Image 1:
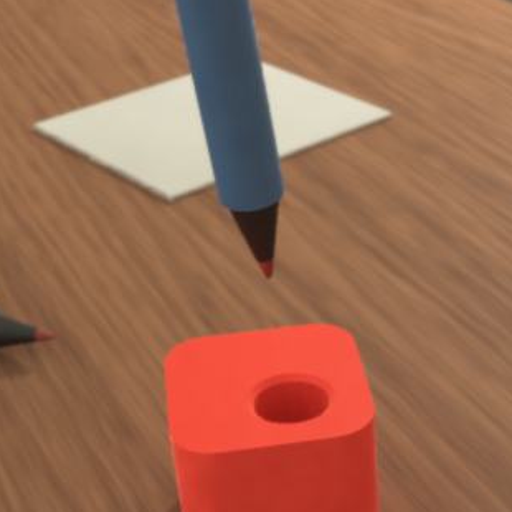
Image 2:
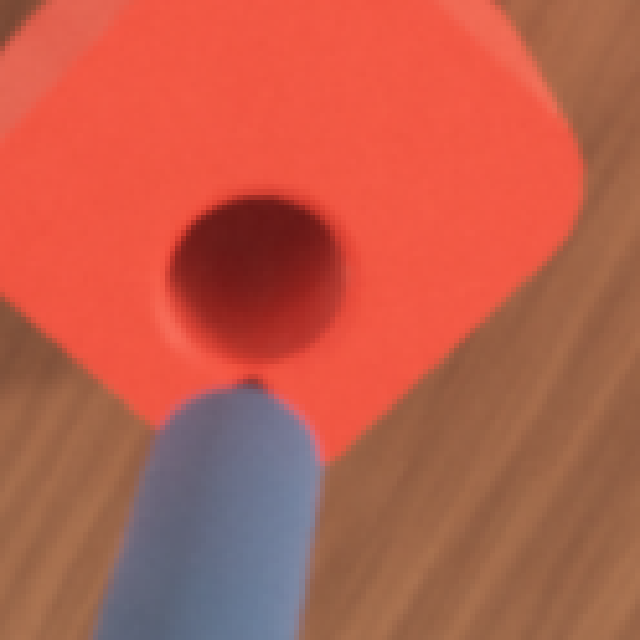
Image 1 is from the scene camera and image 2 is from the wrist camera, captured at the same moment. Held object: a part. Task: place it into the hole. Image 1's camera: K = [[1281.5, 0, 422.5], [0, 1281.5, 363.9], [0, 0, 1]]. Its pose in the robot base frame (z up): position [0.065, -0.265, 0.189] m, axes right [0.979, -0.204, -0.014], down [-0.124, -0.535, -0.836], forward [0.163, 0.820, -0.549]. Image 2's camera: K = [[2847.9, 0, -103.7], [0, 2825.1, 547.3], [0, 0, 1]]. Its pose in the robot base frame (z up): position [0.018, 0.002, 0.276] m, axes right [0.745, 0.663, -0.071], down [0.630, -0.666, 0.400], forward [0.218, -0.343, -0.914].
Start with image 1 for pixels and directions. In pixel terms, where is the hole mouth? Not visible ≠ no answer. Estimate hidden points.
(291, 397)
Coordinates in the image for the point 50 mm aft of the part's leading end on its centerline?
(219, 34)
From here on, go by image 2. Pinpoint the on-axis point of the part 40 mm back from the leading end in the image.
(208, 583)
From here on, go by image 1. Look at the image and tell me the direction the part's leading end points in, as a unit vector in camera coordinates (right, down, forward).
[0.09, 0.78, 0.62]
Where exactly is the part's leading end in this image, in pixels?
(268, 277)
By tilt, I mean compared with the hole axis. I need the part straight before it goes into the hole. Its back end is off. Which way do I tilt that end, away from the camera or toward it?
Away from the camera.
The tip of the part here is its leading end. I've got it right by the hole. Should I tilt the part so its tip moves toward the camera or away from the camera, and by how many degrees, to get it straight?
Tip toward the camera, 5°
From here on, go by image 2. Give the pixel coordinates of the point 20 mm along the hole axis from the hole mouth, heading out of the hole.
(268, 363)
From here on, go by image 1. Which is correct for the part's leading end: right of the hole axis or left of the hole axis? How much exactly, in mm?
left, 2.3 mm
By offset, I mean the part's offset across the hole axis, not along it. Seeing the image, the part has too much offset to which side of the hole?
The left
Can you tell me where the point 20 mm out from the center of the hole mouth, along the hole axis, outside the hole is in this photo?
(283, 314)
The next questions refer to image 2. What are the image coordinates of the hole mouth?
(256, 285)
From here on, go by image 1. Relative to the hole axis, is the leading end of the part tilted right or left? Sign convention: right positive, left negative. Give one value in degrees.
5
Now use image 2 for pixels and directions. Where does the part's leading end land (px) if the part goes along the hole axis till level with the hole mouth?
(240, 266)
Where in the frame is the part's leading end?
(254, 379)
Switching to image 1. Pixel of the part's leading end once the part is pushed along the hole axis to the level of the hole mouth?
(279, 398)
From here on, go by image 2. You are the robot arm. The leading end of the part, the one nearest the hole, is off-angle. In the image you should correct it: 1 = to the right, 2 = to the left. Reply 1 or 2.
2
